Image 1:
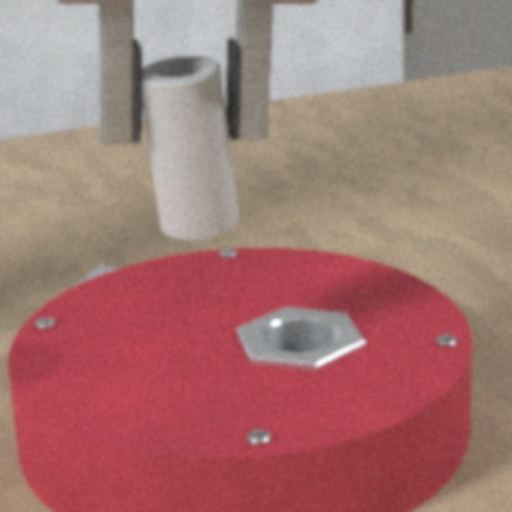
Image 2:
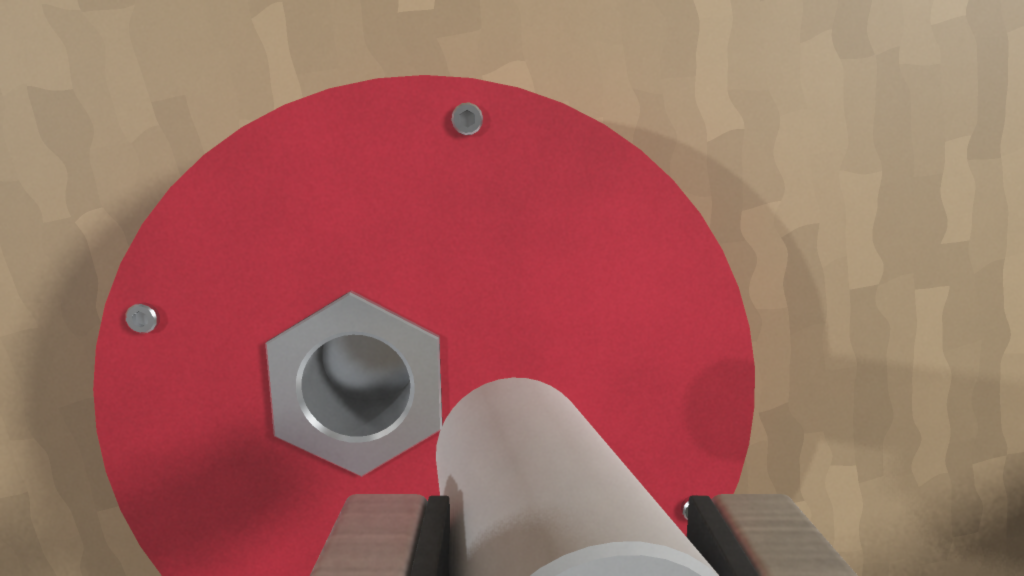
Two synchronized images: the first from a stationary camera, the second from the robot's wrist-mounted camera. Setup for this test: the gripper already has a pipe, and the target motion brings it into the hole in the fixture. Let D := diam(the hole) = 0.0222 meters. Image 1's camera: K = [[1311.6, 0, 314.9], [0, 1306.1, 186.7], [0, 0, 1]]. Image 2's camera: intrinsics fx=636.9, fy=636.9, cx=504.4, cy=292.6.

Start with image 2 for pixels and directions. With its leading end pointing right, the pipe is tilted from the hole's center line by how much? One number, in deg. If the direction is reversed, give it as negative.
-4
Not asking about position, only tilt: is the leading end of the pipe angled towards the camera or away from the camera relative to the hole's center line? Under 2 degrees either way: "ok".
away
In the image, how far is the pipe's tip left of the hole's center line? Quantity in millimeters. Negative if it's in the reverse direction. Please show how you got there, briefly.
Leading end at [513, 452], hole at [355, 388]
Gap along the axis ≈ 41.8 mm
Pushed straight in, it lands at [496, 361]
Its miss has a component of 135.3 px right
Scale that way ≈ 4.88 px/mm
Offset = 135.3 / 4.88 = 27.7 mm
So: -27.7
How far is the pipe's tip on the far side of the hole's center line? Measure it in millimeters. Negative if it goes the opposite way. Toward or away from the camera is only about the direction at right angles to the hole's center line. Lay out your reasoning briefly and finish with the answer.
Image 2: leading end at [513, 452], hole at [355, 388]
Image 1: leading end at [199, 221], hole at [300, 333]
Let g be the gap along the axis, d the offset away from image 2's camera, and s the offset to the right in image 2
s ≈ 27.7 mm
In image 2 it looks -0.1 mm out along the axis: 0.37 g + 0.89 d - 0.25 s = -0.1
In image 1 it looks 32.4 mm out along the axis: 0.89 g + 0.45 d - 0.02 s = 32.4
Solving: g = 42.0 mm, d = -9.8 mm
So: -9.8
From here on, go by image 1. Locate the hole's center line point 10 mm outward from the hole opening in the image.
[299, 303]
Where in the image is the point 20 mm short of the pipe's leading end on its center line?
[190, 156]
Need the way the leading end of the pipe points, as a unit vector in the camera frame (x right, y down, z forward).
[0.08, 0.90, 0.43]
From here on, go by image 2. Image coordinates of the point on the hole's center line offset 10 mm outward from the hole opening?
[347, 406]
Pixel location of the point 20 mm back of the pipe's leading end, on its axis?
[542, 519]
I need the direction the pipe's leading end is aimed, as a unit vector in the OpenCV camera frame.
[-0.15, -0.13, 0.98]
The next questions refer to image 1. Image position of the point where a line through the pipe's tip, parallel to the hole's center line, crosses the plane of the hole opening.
[207, 353]
